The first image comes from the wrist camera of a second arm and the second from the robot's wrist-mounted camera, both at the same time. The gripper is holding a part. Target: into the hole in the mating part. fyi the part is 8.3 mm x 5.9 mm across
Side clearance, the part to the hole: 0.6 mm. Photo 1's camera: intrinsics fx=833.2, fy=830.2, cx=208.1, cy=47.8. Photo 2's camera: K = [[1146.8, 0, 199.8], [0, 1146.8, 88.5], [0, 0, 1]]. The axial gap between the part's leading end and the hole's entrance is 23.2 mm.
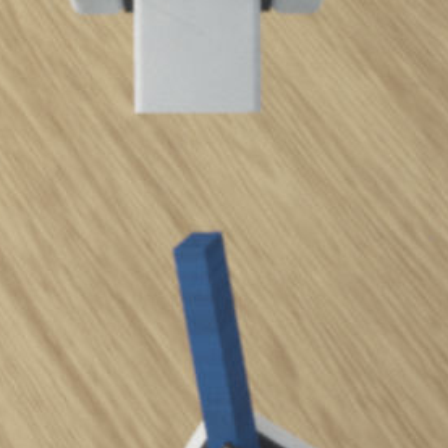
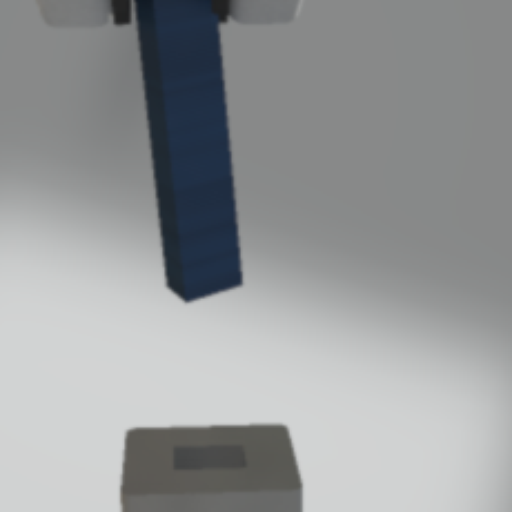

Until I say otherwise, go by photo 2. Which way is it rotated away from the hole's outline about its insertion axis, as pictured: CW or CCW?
CCW

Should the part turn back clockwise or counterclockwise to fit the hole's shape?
clockwise

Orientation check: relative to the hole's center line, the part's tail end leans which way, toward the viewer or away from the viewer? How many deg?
toward, 10 degrees

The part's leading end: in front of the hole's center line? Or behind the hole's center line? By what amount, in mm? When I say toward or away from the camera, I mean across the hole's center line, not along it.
0 mm

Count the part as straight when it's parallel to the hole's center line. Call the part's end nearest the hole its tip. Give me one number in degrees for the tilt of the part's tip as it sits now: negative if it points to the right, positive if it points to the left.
-4°

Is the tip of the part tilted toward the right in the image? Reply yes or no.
yes
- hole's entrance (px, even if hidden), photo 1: (198, 107)
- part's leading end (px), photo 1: (197, 240)
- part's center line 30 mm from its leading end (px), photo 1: (226, 402)
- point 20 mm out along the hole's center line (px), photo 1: (198, 221)
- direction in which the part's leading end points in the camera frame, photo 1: [-0.17, -0.98, -0.09]
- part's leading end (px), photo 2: (204, 286)
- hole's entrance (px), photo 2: (209, 457)
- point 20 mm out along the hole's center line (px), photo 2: (206, 310)
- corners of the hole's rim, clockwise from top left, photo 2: (173, 446), (243, 444), (246, 467), (173, 470)
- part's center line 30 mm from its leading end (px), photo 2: (181, 64)
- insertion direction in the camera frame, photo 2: [0.02, 0.99, 0.11]
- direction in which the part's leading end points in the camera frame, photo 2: [0.09, 0.96, 0.28]
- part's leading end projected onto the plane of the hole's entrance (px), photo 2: (207, 456)
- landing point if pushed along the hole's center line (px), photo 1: (196, 107)

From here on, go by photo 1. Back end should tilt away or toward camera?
toward
